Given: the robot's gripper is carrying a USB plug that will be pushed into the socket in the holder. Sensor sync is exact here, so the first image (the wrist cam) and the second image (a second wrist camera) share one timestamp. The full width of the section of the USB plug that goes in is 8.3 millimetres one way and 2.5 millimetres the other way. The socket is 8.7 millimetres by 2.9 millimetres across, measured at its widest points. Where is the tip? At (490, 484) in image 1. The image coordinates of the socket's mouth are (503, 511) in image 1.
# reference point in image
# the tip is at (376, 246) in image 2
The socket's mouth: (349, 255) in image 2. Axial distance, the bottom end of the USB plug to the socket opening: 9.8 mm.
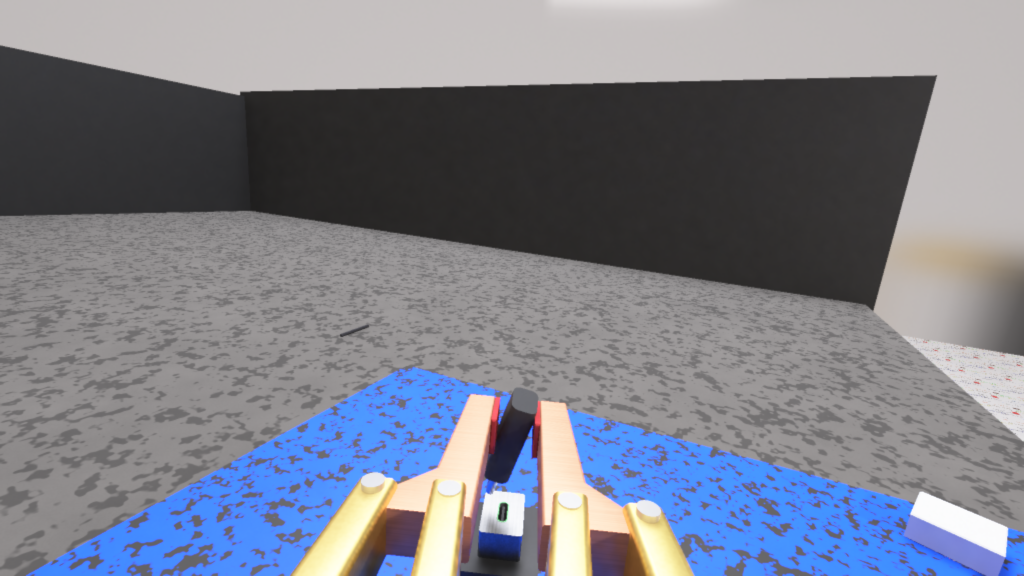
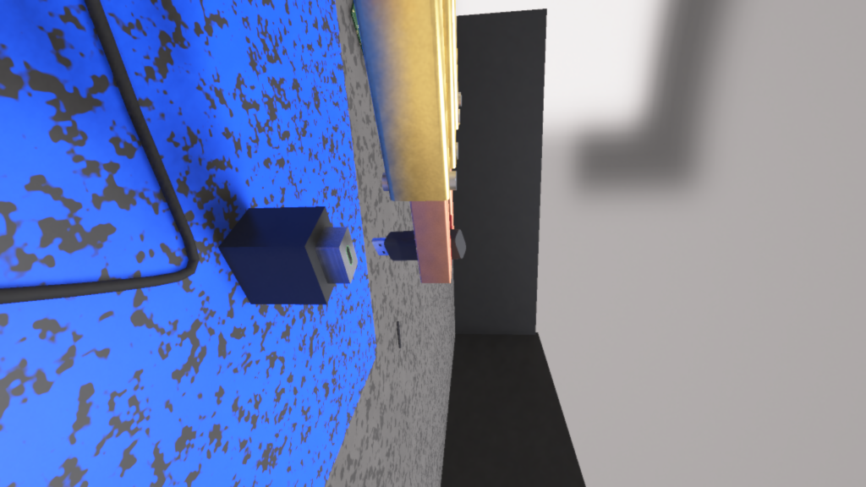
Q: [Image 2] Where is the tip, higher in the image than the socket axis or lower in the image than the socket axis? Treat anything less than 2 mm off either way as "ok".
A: Higher
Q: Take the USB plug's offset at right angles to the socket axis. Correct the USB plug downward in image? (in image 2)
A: Yes
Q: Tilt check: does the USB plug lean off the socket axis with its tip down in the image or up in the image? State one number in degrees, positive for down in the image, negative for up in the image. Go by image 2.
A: +1
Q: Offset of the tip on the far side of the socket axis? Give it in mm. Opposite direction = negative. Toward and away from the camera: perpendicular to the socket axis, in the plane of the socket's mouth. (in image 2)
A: +3
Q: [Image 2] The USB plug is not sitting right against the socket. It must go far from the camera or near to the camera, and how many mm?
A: Near to the camera, by 3 mm.
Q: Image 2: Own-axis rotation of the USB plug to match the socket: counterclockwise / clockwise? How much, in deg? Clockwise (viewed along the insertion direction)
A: 1° clockwise
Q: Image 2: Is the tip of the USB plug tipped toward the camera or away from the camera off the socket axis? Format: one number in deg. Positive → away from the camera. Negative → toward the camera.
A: +19
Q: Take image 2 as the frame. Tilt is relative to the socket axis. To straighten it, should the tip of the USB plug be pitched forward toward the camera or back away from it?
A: The tip should be pitched forward toward the camera.
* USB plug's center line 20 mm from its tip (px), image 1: (509, 439)
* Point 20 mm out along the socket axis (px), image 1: (507, 456)
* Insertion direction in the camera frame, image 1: [-0.08, 0.97, 0.23]
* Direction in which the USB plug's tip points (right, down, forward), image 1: [-0.29, 0.85, 0.44]
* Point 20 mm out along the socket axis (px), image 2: (399, 254)
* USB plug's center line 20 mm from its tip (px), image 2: (421, 245)
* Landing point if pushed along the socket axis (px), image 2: (352, 247)
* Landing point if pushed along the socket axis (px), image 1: (488, 510)
